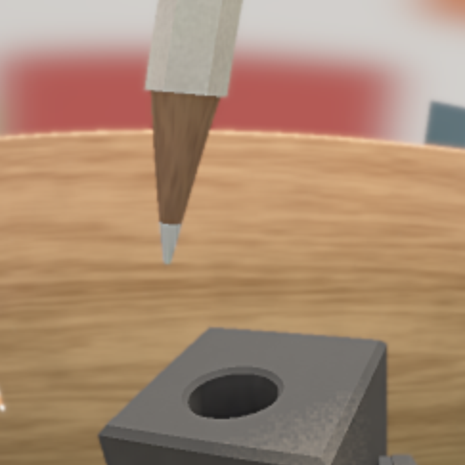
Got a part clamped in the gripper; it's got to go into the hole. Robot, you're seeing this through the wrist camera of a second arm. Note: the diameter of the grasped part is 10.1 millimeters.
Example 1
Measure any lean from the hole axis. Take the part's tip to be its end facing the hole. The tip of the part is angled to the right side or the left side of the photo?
It is angled to the left side.

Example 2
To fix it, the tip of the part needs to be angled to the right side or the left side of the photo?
It needs to be angled to the right side.

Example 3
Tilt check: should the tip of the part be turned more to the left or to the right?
right

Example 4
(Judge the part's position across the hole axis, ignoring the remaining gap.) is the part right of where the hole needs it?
no
